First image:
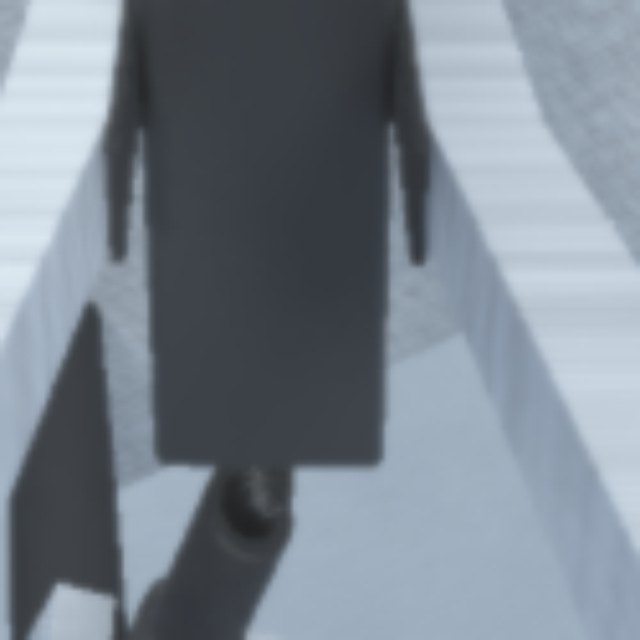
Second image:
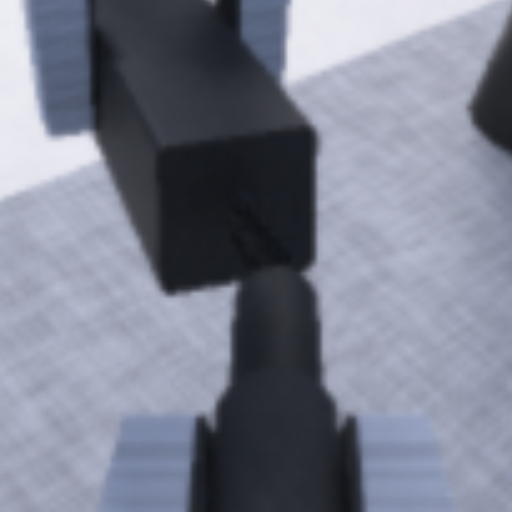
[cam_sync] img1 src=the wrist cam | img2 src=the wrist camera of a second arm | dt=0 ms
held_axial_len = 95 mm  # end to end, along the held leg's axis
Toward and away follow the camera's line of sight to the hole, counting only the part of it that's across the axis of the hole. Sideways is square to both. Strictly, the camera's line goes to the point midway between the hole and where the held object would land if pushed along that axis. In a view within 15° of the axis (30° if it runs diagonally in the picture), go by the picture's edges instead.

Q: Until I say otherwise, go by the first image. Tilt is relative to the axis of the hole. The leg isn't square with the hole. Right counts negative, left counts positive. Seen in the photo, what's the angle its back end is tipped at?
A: 17°
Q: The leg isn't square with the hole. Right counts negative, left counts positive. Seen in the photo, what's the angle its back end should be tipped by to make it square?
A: -17°
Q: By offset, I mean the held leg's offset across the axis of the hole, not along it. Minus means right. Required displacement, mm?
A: 1 mm
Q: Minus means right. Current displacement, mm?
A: -1 mm
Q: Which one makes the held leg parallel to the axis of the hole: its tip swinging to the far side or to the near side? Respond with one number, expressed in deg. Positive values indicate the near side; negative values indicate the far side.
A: 8
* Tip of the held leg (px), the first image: [269, 488]
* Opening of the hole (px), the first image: [249, 506]
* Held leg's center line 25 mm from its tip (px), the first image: [267, 321]
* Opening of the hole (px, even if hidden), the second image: [276, 303]
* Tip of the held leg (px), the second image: [285, 287]
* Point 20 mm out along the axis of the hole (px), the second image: [276, 221]
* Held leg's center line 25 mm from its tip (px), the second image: [229, 194]
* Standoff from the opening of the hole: 4 mm
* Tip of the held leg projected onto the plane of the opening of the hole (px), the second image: [285, 302]
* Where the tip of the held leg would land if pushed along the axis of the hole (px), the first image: [259, 509]
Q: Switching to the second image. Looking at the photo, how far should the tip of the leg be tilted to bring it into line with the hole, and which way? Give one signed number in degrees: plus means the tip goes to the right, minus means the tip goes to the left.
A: -18°
